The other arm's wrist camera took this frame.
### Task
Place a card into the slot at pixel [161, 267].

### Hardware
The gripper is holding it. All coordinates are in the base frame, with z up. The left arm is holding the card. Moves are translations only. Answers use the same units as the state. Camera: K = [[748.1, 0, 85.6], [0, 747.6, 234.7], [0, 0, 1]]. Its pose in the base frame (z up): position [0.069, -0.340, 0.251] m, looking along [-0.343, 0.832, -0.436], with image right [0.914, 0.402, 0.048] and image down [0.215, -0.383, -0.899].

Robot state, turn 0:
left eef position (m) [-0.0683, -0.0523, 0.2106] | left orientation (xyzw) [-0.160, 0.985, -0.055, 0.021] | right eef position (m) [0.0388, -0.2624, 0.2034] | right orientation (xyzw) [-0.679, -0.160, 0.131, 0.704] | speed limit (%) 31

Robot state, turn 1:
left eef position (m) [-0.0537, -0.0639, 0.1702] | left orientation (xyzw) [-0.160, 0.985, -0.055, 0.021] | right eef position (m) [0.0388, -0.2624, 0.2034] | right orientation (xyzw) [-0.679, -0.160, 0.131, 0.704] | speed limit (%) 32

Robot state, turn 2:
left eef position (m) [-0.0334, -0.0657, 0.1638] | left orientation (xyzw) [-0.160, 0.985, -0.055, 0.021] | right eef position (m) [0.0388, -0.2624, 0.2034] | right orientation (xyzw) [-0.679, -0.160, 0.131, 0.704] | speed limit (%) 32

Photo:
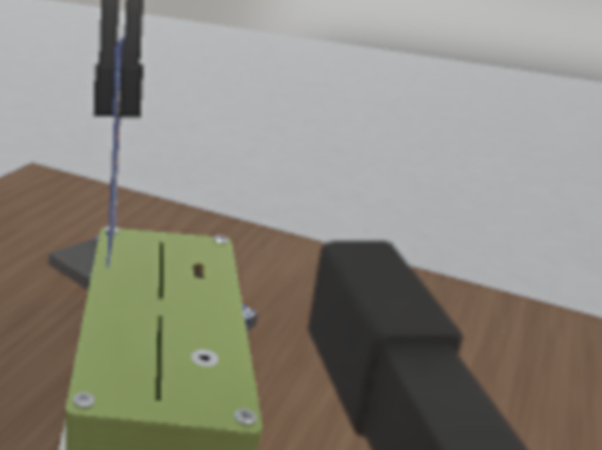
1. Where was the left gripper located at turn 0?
[-0.0683, -0.0523, 0.2106]
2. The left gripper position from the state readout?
[-0.0334, -0.0657, 0.1638]
